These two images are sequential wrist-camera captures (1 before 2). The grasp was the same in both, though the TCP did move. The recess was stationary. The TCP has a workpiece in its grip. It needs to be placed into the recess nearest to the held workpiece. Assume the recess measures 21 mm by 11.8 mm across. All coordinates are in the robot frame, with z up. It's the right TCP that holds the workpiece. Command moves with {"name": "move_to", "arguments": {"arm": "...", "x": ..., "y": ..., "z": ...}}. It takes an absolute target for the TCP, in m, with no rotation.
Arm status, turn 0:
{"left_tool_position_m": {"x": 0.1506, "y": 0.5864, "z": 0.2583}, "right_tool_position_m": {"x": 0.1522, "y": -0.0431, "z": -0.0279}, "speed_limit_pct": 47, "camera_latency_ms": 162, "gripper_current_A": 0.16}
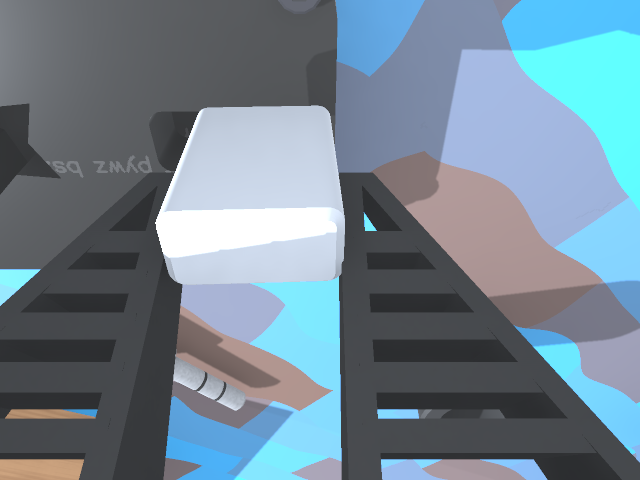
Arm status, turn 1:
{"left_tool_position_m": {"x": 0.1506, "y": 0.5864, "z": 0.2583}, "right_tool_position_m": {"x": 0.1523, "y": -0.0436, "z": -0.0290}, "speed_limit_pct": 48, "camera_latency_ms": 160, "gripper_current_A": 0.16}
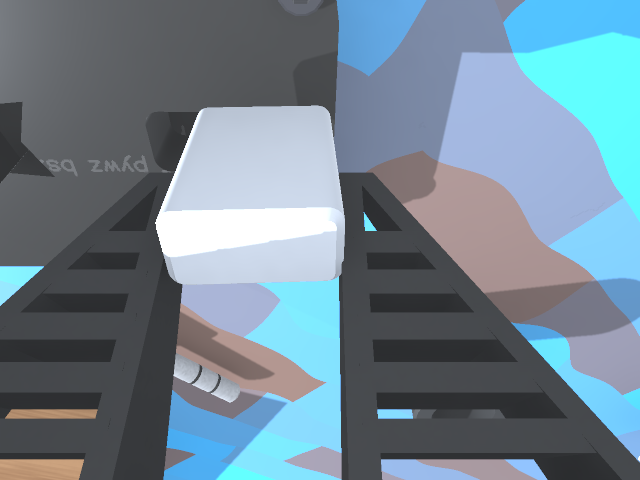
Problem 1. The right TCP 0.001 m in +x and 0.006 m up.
{"name": "move_to", "arguments": {"arm": "right", "x": 0.1533, "y": -0.0436, "z": -0.0230}}
